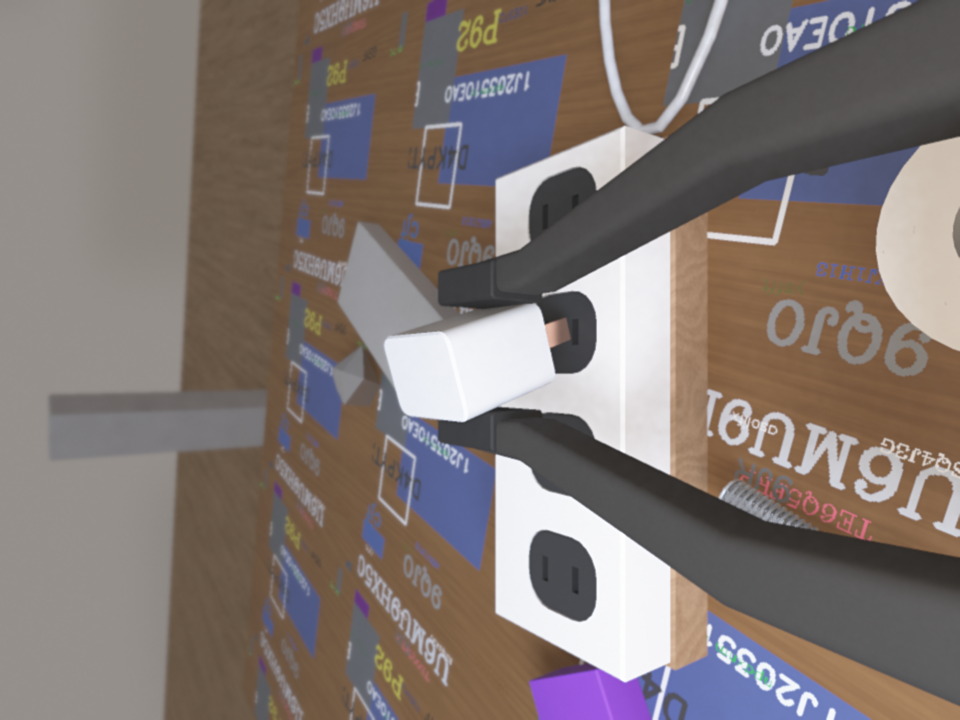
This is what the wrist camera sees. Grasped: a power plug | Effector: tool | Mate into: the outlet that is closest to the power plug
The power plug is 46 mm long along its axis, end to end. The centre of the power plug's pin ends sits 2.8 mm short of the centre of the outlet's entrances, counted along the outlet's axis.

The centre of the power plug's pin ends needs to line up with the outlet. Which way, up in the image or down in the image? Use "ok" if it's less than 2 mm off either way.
ok
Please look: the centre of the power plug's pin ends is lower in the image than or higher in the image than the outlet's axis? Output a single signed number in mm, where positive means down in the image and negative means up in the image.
-0.9
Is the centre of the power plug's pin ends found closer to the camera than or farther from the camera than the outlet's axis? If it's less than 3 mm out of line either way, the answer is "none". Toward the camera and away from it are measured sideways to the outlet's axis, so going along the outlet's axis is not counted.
none
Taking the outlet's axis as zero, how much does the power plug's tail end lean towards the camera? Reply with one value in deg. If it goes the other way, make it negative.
3.3
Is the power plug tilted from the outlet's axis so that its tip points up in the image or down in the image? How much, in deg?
16.9° up
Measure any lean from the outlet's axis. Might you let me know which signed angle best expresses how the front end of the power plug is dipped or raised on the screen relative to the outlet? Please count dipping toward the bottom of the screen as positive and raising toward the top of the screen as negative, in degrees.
-16.9°
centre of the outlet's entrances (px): (559, 333)
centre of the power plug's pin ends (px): (551, 329)
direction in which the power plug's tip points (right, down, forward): [0.76, -0.29, 0.59]
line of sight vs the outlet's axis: 47.1°
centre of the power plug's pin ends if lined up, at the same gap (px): (552, 332)
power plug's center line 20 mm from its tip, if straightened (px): (495, 326)
